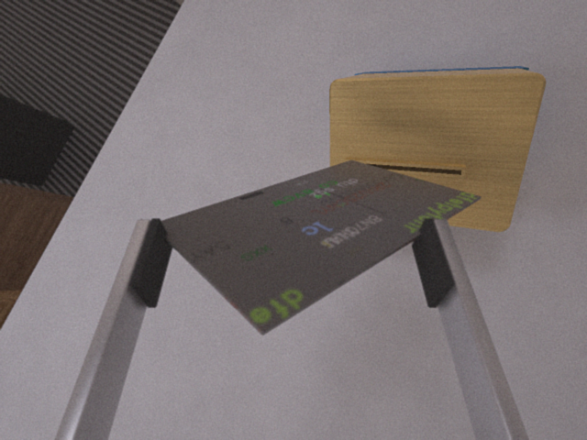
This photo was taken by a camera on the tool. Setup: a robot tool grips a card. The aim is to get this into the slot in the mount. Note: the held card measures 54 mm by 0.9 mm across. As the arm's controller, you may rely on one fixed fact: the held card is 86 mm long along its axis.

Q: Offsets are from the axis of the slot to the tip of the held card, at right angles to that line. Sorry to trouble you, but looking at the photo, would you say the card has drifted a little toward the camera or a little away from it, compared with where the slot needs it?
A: toward
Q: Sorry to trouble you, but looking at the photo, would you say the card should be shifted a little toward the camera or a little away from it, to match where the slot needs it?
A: away
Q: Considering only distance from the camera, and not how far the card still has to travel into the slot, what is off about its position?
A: It is too close to the camera
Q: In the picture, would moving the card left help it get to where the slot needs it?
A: Yes
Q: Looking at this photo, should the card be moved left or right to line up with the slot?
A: It should be moved left.
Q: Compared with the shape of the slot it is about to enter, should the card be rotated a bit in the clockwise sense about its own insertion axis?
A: No
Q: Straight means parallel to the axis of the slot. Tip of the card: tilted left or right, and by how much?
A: Right by 24°
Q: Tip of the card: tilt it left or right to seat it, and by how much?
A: Left by 24°
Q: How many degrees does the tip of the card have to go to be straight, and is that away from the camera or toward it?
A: 10°, away from the camera
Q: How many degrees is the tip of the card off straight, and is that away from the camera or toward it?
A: 10°, toward the camera
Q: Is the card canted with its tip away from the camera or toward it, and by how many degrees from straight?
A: Tip toward the camera, 10°
